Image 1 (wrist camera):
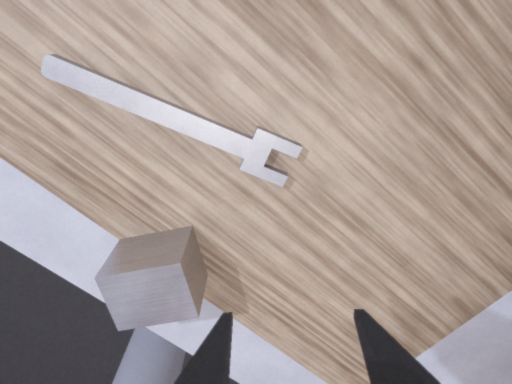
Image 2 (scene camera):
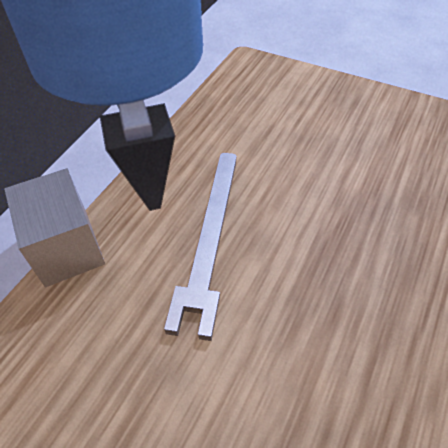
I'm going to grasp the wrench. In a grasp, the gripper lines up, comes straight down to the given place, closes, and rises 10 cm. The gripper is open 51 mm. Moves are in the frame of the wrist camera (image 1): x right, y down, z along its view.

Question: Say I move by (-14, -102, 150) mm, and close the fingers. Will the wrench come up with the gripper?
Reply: No.

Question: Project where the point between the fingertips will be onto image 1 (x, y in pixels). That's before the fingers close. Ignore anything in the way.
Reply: (258, 130)

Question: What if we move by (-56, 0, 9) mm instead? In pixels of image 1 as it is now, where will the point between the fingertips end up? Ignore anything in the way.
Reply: (166, 307)

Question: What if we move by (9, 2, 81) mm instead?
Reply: (295, 276)
